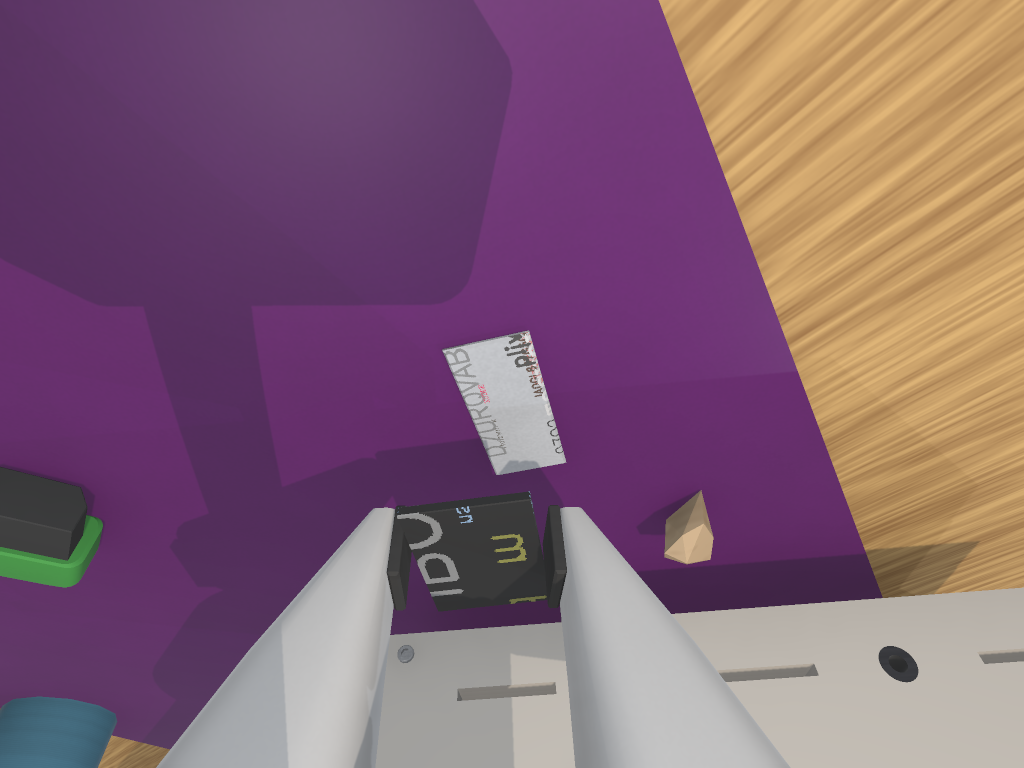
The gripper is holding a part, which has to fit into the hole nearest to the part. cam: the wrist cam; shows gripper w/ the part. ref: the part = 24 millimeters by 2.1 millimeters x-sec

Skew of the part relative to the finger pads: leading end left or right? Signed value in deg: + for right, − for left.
11.3

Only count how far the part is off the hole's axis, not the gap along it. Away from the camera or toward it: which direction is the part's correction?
Toward the camera.

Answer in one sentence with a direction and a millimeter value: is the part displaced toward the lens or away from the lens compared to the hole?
It is displaced 5.3 mm away from the lens.

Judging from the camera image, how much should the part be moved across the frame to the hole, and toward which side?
2.5 mm toward the left

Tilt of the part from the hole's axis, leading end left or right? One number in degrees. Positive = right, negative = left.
2.1

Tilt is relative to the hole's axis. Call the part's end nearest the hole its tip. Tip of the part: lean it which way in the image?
Left

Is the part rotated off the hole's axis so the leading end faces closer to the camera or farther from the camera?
closer

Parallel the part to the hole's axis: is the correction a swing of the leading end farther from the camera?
yes

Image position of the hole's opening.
(506, 691)

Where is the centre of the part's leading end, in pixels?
(494, 601)

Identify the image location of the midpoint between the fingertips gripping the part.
(478, 524)

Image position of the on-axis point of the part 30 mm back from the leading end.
(465, 510)

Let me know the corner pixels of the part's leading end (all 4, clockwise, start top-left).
(439, 603), (550, 590), (550, 600), (438, 612)

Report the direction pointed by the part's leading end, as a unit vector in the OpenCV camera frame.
[0.16, 0.78, 0.60]

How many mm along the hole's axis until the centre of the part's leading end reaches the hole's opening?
36.5 mm

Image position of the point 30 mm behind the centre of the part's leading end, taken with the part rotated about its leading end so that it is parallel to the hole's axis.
(475, 523)

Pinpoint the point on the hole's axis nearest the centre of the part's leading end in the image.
(489, 629)
